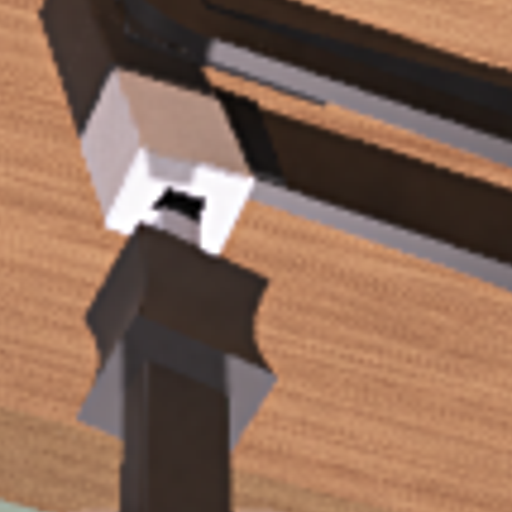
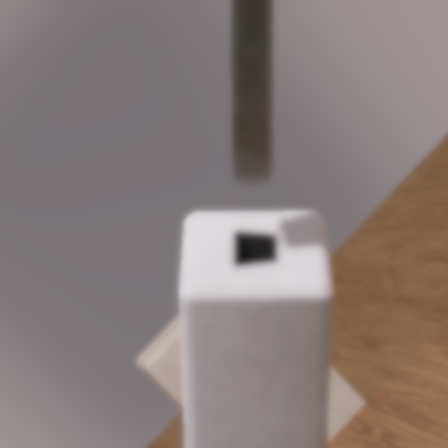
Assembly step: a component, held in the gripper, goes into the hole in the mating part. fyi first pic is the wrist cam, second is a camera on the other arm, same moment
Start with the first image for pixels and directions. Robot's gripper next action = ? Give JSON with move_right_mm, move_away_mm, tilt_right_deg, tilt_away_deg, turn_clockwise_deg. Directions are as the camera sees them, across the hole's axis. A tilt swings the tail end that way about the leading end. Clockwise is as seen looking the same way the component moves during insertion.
{"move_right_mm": 1.0, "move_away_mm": 0.8, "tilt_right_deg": 9, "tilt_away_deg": 8, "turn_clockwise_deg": -3}
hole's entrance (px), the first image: [180, 204]
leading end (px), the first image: [175, 223]
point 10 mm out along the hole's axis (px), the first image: [205, 268]
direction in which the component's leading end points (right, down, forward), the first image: [0.01, -0.61, 0.80]
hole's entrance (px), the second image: [255, 247]
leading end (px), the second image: [254, 181]
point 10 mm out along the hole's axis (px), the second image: [255, 70]
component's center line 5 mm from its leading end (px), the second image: [253, 87]
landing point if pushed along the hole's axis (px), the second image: [254, 238]
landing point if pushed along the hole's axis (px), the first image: [167, 201]
